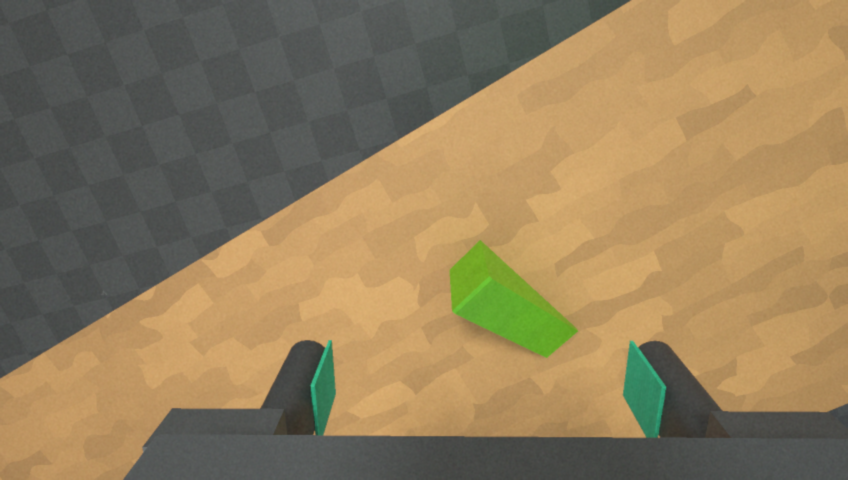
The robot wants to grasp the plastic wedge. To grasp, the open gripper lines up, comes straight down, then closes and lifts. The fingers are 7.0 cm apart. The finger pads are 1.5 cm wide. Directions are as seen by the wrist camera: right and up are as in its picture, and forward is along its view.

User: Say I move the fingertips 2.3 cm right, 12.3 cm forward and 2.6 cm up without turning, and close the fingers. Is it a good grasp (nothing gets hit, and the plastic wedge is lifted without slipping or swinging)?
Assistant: No.

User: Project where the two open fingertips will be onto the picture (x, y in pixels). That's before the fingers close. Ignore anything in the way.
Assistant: (426, 250) and (574, 250)

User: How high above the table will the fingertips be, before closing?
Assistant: 2.3 cm

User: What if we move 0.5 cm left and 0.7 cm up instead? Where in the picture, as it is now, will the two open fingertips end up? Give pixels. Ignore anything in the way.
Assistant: (312, 336) and (603, 337)

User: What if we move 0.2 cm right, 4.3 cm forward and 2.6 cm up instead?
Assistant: (364, 254) and (580, 254)
